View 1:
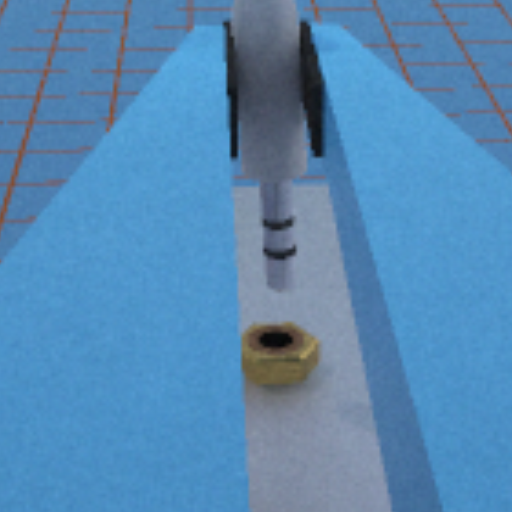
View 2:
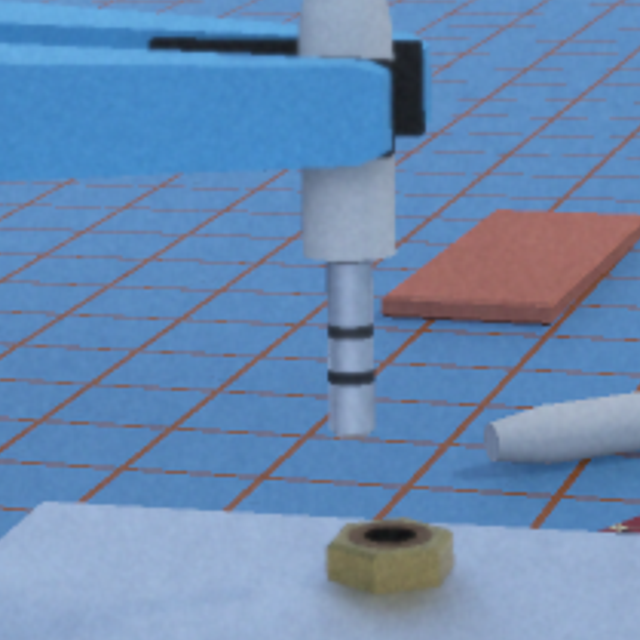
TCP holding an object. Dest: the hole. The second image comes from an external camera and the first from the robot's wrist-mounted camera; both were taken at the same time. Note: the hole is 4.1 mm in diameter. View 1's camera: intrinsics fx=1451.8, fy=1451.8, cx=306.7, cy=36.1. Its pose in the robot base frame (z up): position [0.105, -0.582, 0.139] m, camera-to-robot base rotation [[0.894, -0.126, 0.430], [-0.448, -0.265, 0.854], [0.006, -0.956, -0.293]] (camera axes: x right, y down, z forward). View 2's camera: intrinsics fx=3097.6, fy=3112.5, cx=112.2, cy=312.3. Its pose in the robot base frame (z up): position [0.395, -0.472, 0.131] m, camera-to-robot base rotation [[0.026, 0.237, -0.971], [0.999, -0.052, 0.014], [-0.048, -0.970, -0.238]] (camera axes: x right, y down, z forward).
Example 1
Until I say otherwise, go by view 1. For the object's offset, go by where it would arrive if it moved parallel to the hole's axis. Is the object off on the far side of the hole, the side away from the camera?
No
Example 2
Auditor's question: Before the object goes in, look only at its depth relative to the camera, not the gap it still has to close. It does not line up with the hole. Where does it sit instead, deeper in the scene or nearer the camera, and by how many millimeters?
Nearer the camera, 2.5 mm
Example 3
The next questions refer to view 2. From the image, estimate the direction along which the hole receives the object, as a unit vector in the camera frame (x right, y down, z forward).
[0.05, 0.97, 0.24]
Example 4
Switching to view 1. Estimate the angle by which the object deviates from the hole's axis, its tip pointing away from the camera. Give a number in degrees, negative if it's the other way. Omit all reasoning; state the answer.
1
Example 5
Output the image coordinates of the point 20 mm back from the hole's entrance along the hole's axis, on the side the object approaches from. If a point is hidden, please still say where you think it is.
[275, 177]
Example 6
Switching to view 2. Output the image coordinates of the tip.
[352, 435]
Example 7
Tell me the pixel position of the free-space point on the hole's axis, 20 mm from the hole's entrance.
[382, 281]
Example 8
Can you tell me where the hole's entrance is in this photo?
[389, 535]
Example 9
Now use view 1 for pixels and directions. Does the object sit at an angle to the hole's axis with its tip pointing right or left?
right
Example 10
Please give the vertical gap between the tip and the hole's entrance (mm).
8.0 mm
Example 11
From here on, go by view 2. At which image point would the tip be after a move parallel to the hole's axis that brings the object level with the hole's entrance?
[355, 535]
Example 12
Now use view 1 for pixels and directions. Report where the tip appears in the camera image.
[282, 286]
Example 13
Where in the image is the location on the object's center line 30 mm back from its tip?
[265, 27]
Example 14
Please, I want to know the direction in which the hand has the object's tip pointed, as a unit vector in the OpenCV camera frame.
[0.05, 0.95, 0.30]
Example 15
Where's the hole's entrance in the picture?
[275, 340]
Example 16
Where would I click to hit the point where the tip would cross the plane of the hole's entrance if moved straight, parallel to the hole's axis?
[282, 351]
